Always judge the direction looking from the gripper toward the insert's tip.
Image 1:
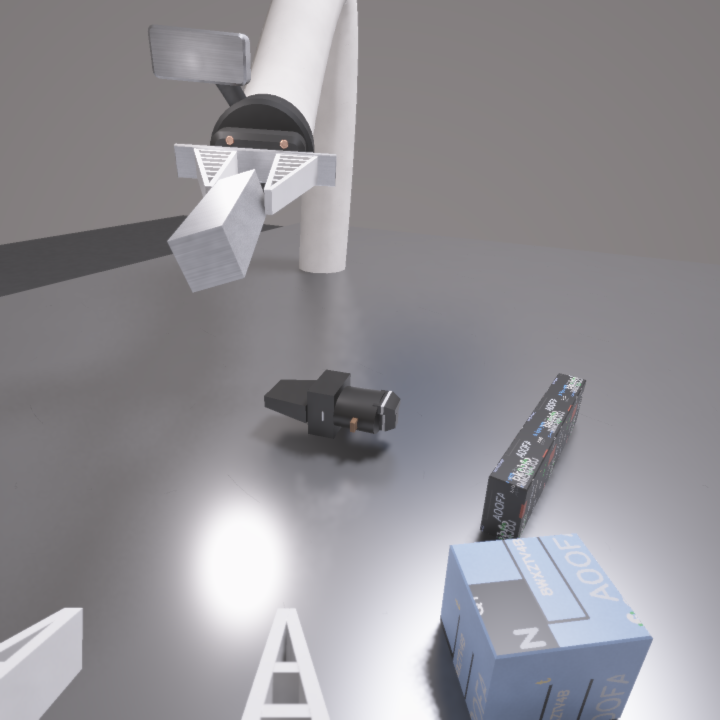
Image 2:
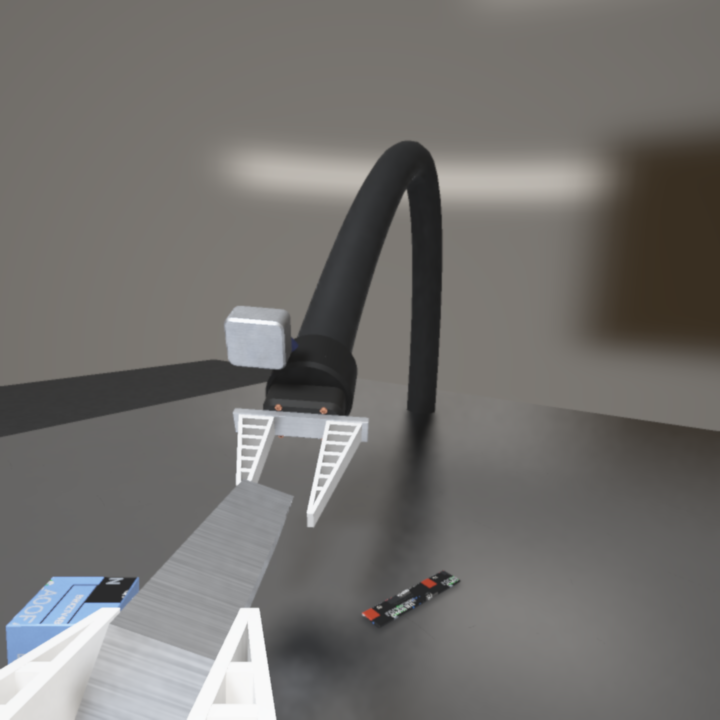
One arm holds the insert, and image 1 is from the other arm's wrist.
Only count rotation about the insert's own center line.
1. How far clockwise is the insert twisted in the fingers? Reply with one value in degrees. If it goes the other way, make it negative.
19
